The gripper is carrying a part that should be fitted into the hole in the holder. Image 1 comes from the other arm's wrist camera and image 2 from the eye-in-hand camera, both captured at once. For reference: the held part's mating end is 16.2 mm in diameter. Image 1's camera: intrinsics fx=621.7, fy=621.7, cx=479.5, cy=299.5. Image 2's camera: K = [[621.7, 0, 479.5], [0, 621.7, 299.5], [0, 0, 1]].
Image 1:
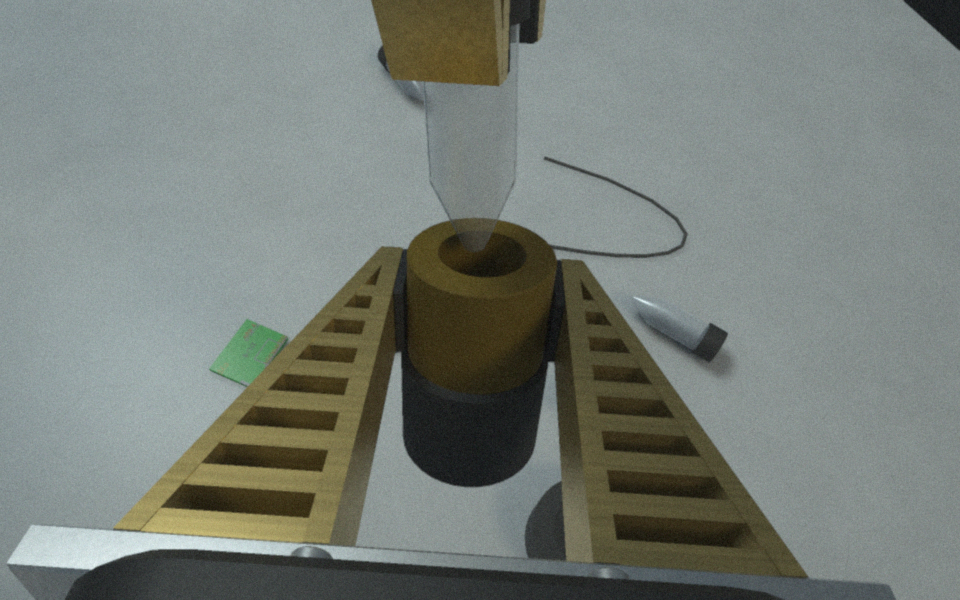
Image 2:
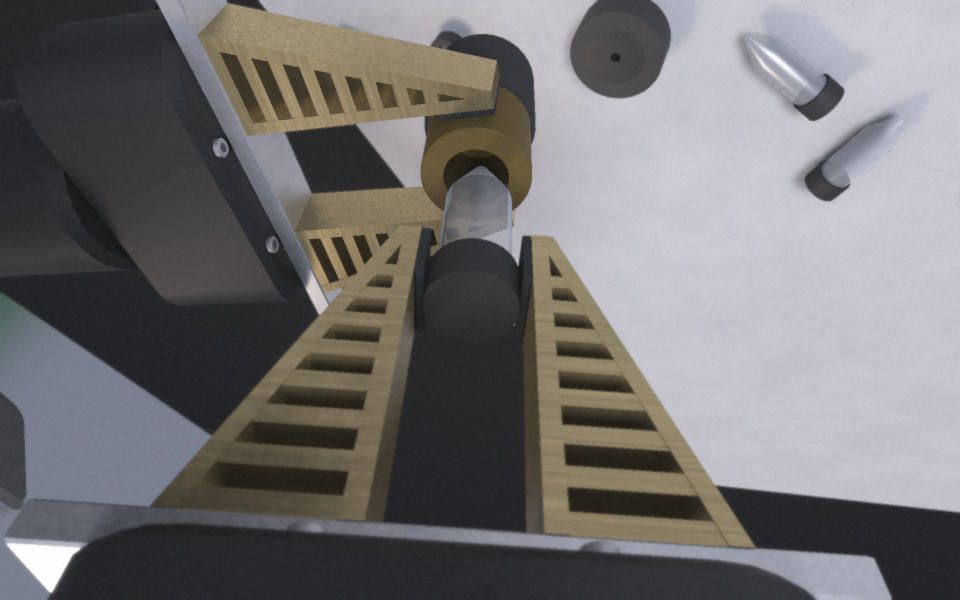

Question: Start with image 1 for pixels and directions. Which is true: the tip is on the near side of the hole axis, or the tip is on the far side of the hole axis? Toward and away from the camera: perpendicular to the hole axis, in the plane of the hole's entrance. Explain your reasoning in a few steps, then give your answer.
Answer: Image 1: tip at (474, 246), hole at (482, 252)
Image 2: tip at (481, 172), hole at (476, 178)
Let g be the gap along the axis, d the offset away from image 1's camera, and s the offset to the right in image 1
s ≈ -1.6 mm
In image 1 it looks 1.1 mm out along the axis: 0.85 g + 0.52 d = 1.1
In image 2 it looks 1.2 mm across the axis (right is positive): 0.97 d + 0.24 s = 1.2
Solving: g = 0.3 mm, d = 1.6 mm
=> Far side
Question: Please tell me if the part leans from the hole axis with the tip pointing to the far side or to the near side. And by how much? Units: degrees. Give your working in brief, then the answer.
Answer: If it were straight, the part would be seen about 59° from end-on
It's seen about 60° from end-on
Its rear end leans 60 - 59 = 1° to the far side, so its tip points to the near side
=> Near side, 1°
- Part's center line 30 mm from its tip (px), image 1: (470, 94)
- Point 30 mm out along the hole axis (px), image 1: (493, 101)
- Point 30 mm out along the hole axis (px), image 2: (470, 253)
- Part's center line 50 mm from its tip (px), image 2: (471, 299)
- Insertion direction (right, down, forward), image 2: [0.04, -0.72, 0.69]
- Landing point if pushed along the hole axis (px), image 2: (481, 172)
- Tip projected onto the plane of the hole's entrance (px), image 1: (474, 248)
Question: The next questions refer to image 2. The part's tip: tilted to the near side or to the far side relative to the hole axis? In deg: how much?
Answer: Far side, 4°
